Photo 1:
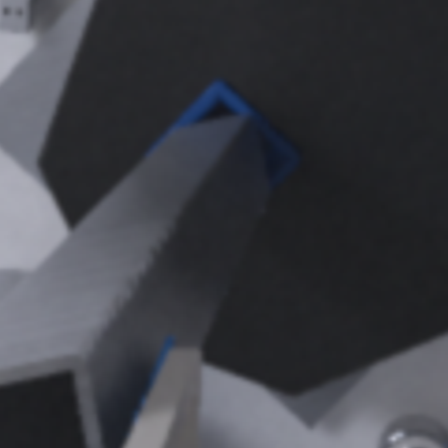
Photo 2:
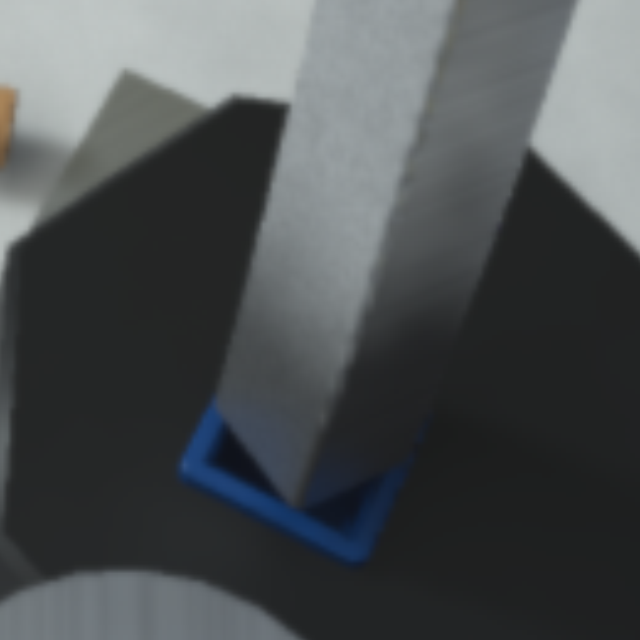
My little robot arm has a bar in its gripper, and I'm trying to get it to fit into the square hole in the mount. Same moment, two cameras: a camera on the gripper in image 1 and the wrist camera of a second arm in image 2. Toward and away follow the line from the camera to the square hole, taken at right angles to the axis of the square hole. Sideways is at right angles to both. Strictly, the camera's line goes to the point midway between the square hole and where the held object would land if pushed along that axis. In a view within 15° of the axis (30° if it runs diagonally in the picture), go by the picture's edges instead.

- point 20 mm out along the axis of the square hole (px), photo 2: (351, 359)
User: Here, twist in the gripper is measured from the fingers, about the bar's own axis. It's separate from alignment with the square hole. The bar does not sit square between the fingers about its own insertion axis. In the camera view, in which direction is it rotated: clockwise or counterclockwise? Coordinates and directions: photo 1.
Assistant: Counterclockwise
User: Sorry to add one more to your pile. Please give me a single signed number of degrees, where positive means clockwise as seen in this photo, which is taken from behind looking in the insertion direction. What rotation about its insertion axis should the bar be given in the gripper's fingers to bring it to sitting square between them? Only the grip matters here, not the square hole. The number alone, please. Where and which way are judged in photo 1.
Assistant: 12
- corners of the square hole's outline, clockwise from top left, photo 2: (270, 345), (404, 413), (351, 532), (212, 460)
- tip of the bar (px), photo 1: (220, 163)
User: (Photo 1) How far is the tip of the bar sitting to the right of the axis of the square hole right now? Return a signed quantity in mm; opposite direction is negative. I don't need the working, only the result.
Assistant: -0.1
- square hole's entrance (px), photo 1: (222, 160)
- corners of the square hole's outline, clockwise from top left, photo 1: (219, 100), (284, 159), (225, 219), (161, 161)
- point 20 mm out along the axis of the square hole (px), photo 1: (206, 198)
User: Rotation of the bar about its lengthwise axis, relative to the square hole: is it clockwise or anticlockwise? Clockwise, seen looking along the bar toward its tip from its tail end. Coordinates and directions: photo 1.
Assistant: clockwise
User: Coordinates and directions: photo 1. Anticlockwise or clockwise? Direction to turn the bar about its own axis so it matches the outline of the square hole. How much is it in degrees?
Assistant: 34° anticlockwise
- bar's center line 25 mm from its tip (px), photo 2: (353, 303)
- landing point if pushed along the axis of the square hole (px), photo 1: (222, 159)
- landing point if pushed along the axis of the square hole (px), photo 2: (309, 436)
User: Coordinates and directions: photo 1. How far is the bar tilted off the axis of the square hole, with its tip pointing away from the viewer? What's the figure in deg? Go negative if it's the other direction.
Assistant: 9
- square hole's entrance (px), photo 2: (310, 436)
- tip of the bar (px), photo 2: (313, 429)
